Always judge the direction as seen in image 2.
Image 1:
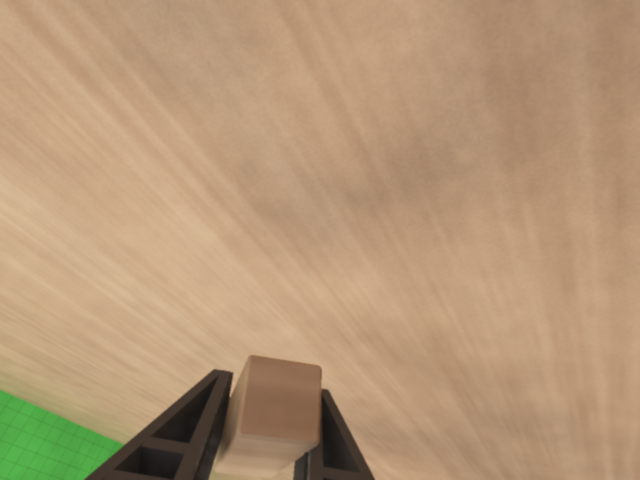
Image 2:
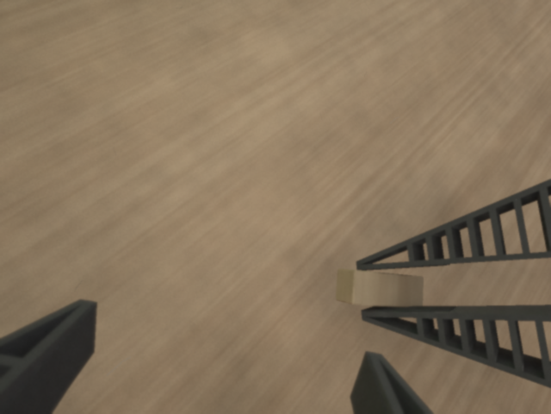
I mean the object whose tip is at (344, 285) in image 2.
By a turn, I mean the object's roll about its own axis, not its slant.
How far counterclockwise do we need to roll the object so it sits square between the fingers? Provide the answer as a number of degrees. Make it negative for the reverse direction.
5
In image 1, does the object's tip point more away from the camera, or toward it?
Away
